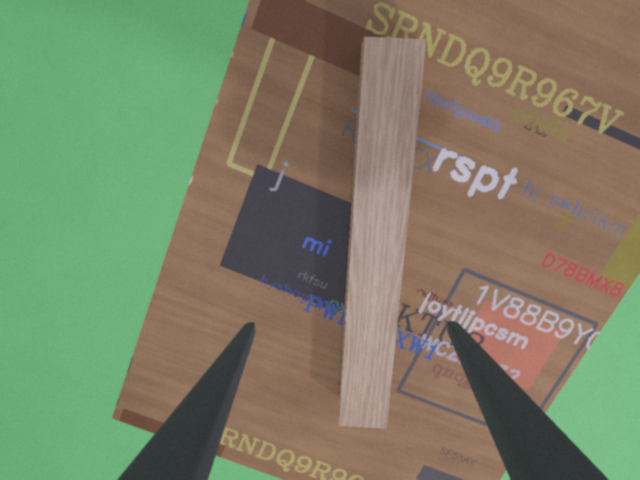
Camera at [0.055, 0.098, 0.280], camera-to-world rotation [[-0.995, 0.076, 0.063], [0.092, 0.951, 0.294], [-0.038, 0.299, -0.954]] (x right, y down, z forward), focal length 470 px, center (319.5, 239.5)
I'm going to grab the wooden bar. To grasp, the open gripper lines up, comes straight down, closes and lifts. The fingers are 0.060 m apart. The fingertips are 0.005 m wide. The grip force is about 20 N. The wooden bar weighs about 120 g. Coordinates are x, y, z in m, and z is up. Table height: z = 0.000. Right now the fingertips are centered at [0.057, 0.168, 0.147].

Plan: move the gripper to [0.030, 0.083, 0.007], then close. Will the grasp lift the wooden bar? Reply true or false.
true

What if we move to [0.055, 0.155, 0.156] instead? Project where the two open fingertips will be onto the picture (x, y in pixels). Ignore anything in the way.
[252, 301] and [462, 299]

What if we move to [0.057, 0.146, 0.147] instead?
[245, 262] and [446, 260]

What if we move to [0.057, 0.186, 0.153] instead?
[259, 386] and [452, 386]

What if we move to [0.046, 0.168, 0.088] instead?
[303, 261] and [443, 259]

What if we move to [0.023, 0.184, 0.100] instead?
[359, 302] and [505, 301]

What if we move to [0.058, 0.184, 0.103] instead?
[276, 309] and [421, 308]

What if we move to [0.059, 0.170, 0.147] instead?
[248, 332] and [439, 331]

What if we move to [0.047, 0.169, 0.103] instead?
[299, 275] and [448, 274]
